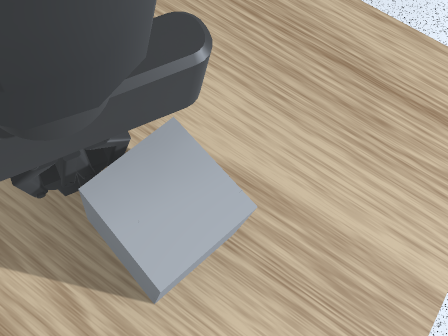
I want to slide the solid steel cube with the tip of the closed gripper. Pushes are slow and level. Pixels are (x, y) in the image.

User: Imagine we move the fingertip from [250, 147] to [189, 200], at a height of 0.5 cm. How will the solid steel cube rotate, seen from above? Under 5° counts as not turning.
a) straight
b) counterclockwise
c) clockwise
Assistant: a
